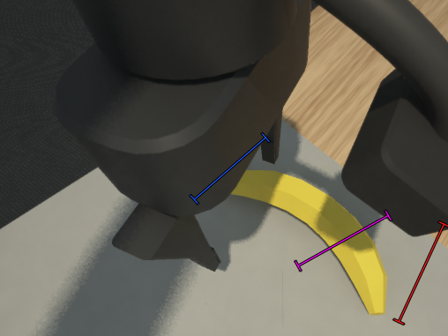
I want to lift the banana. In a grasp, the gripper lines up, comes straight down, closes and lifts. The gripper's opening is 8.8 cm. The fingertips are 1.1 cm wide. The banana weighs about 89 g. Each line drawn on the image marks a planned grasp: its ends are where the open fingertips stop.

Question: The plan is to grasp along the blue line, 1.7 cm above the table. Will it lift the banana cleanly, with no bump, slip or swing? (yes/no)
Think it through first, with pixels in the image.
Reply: Open fingertips: [194, 199] and [265, 137]
Way in: clear.
Between the pads: nothing. They close 0.2 cm short of it.
Answer: no
